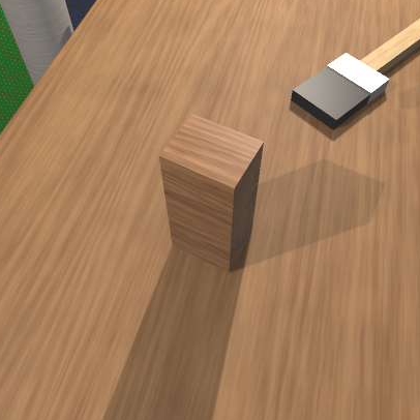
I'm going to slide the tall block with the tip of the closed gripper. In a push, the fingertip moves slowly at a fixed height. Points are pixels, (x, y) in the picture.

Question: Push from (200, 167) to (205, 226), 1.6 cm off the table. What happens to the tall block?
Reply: It slides, and turns counterclockwise by about 20° (seen from above).
